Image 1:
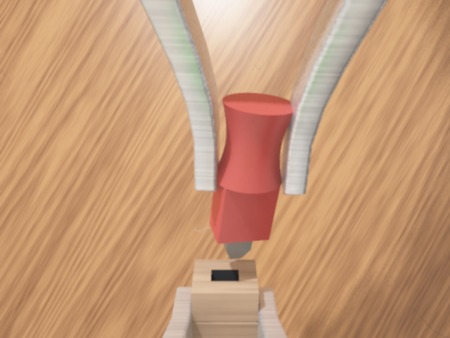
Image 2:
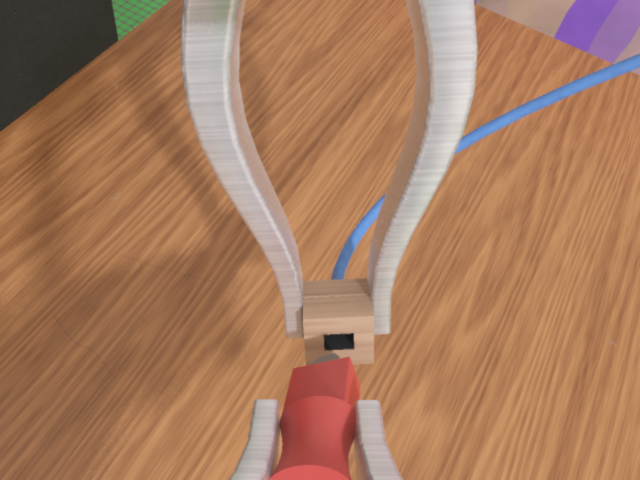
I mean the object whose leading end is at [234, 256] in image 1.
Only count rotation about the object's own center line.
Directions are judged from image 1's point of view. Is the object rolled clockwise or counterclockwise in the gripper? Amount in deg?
18° counterclockwise

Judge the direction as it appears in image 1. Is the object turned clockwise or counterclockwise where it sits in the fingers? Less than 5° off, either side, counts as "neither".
Counterclockwise
